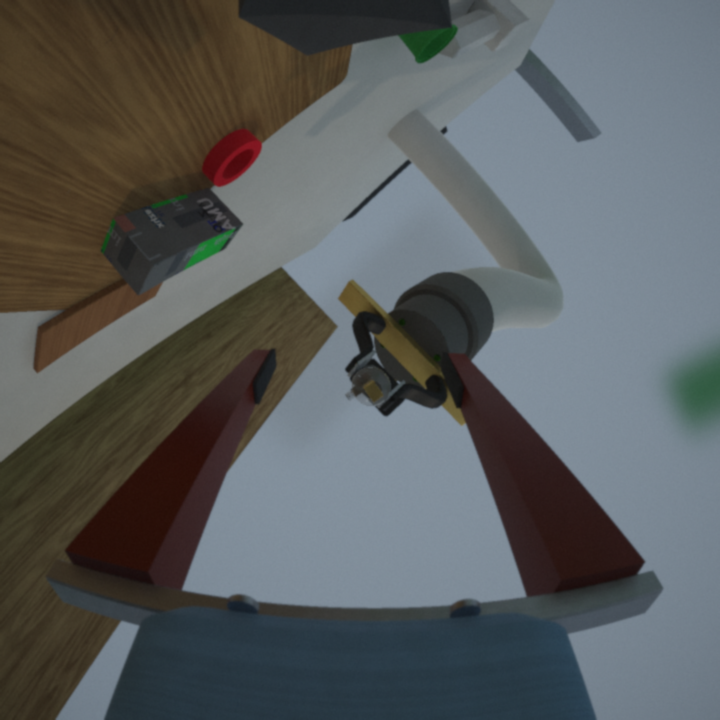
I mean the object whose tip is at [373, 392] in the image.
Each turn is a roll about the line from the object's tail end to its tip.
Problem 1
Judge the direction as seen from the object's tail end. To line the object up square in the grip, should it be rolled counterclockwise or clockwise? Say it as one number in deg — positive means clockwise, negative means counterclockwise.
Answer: +8.2
